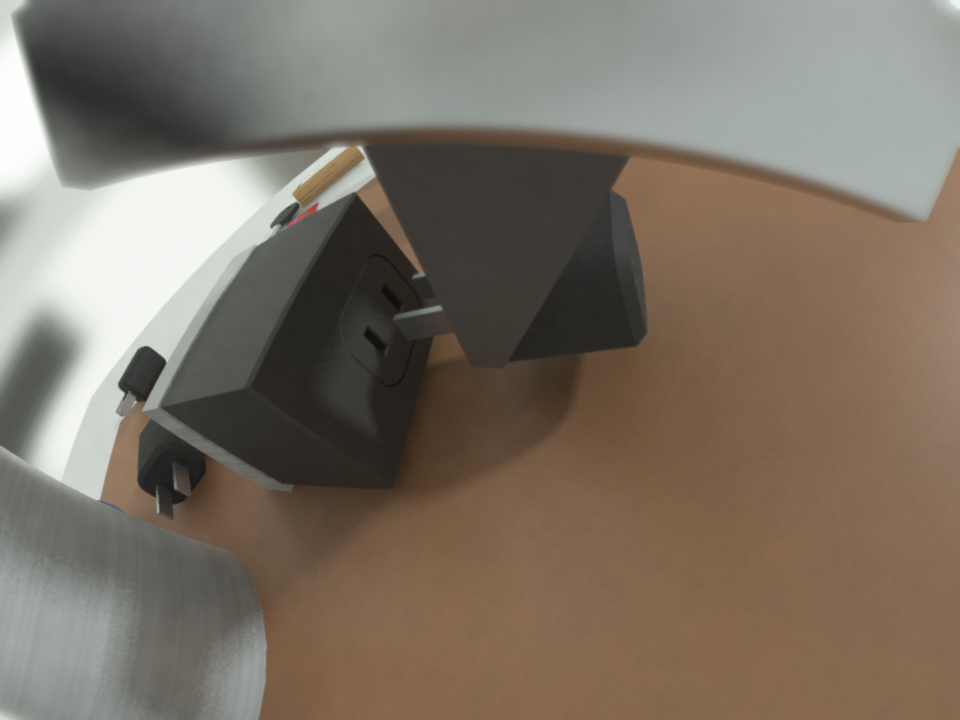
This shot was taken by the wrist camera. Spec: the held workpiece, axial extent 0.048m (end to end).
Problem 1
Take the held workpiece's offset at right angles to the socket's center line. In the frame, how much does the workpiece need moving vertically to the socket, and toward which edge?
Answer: 1.1 mm, toward the bottom edge
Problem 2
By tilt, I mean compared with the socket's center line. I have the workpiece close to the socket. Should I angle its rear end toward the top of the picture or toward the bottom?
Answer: Top
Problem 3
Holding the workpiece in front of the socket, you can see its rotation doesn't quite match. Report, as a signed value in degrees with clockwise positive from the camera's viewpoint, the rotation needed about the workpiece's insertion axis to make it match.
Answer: -4 degrees
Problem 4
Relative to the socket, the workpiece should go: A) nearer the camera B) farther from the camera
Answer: A
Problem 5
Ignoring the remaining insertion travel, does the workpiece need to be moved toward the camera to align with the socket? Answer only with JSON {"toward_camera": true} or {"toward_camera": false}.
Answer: {"toward_camera": true}
